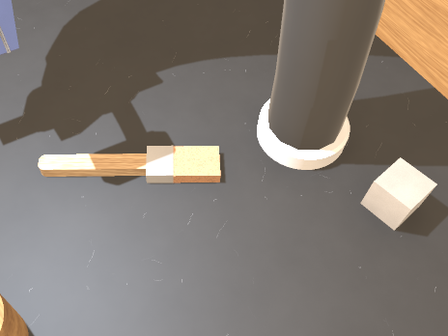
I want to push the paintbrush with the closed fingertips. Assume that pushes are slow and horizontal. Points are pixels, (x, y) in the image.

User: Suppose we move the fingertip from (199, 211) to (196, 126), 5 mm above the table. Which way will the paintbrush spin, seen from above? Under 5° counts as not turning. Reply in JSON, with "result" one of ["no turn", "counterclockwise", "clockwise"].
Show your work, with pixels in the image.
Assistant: In the image, it goes mostly up.
The center of mass is at (142, 164).
The push's line passes right of the center of mass.
Pushing up, right of the center of mass, turns it counterclockwise.
Answer: {"result": "counterclockwise"}
